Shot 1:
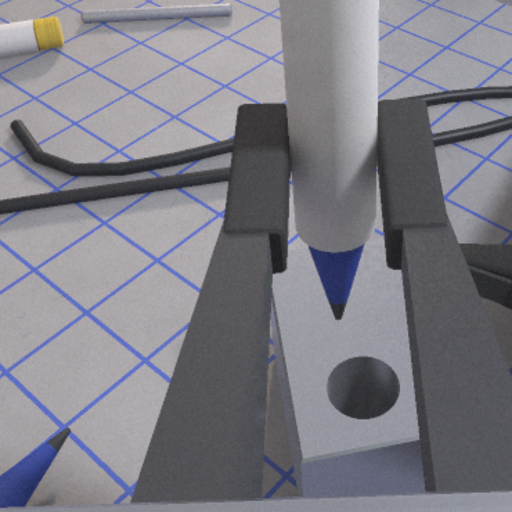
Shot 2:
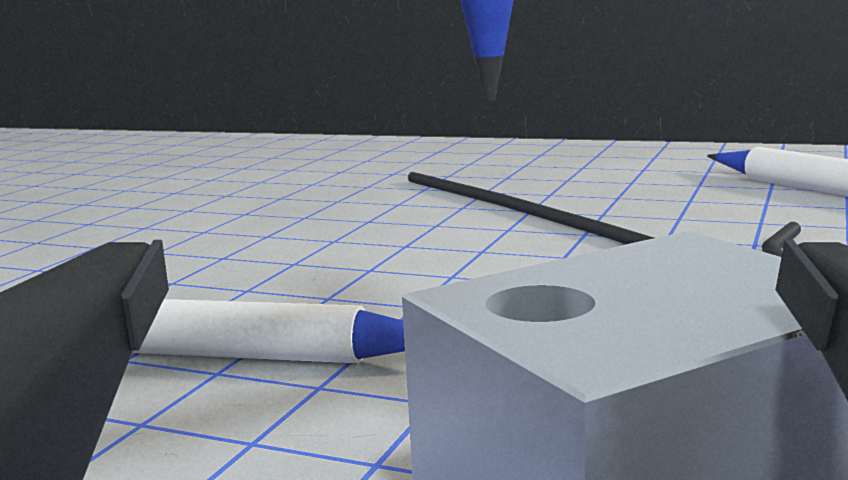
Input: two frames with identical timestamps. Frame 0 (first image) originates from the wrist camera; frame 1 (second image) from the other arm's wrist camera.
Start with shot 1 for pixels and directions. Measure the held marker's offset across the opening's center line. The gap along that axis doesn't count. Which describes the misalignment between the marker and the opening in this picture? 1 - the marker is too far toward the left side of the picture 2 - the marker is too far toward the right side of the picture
1
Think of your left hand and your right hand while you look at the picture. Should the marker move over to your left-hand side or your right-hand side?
It should move over to the right-hand side.
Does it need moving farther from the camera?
Yes.
